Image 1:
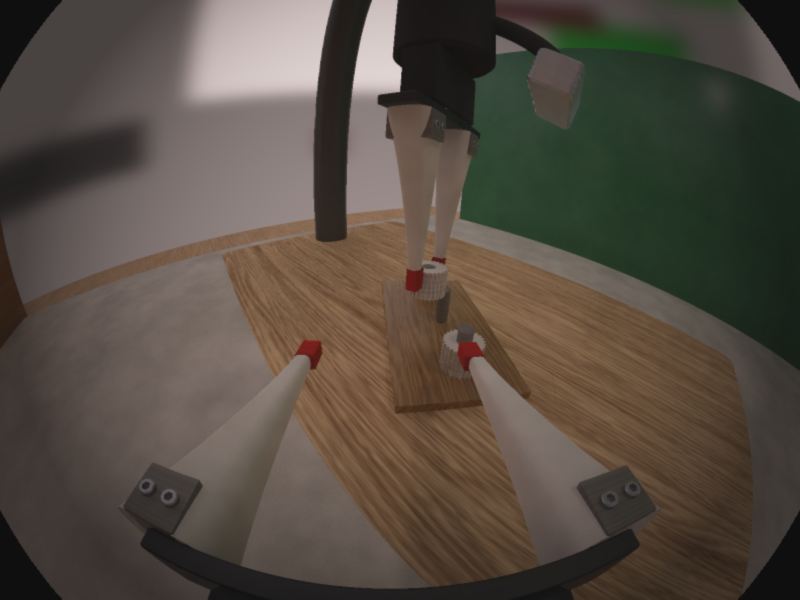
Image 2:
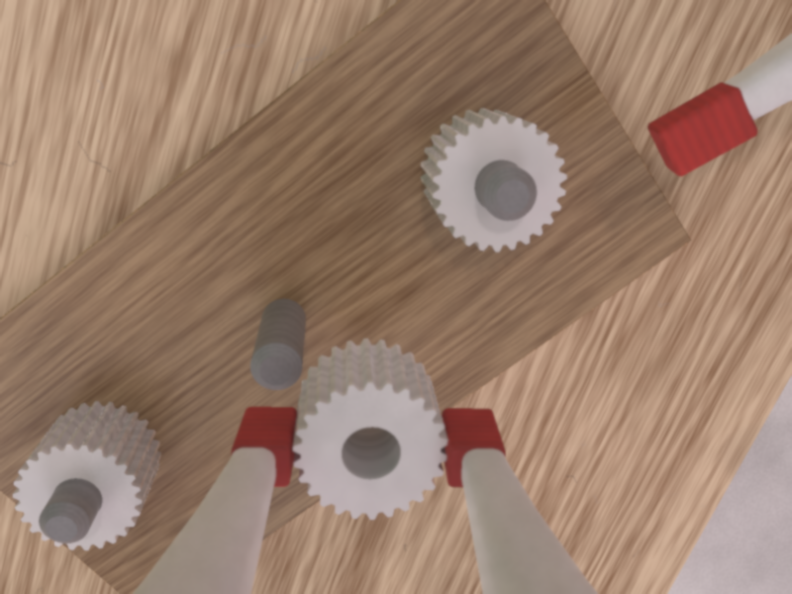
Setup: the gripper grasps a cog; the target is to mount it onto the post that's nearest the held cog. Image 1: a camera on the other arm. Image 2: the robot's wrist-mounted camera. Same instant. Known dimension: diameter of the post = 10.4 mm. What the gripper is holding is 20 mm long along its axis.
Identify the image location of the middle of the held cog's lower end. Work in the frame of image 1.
(426,292)
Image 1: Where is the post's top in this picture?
(444,286)
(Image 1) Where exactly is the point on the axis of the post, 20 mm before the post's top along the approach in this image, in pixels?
(447,262)
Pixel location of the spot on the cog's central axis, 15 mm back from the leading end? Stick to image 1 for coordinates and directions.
(428,273)
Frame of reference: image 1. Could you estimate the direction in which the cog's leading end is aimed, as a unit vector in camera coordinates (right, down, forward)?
[-0.05, 0.89, 0.45]
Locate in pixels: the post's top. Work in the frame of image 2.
(275,371)
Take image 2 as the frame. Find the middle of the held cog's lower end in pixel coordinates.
(367,401)
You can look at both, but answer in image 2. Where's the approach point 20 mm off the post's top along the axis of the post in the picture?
(267,419)
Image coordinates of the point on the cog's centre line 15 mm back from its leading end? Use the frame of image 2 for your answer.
(370,438)
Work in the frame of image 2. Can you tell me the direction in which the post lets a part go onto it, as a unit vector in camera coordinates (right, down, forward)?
[-0.09, -0.32, 0.94]
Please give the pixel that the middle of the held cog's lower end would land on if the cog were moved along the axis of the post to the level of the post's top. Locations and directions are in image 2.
(366,400)
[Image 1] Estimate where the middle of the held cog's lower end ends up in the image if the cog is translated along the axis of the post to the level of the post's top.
(426,292)
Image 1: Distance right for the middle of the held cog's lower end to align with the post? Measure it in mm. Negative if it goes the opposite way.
13.5
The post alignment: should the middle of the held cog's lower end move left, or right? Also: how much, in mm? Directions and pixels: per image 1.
13.5 mm right
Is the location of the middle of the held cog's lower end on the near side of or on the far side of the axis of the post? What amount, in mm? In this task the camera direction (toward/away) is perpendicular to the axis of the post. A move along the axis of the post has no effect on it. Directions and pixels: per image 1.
14.0 mm to the near side
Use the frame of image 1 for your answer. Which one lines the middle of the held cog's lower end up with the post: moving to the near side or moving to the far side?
Far side
